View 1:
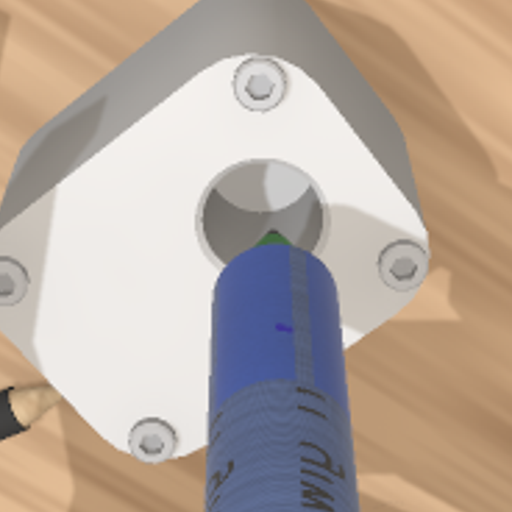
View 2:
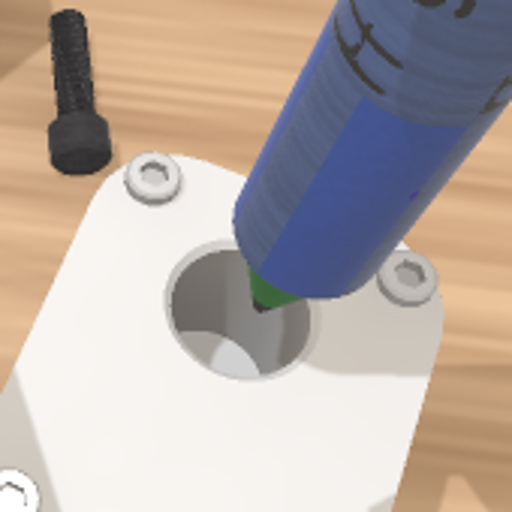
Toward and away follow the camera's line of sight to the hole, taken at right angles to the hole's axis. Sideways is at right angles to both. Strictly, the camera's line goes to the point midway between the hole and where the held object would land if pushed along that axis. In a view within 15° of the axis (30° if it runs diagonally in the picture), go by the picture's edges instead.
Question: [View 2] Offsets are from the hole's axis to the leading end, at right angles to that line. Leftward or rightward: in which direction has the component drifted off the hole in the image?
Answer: Rightward

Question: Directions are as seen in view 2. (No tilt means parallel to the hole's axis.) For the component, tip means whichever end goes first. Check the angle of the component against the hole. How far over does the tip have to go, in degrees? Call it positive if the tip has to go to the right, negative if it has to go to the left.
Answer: +2°

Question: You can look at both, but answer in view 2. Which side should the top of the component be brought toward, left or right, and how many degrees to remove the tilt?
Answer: Left, 2°
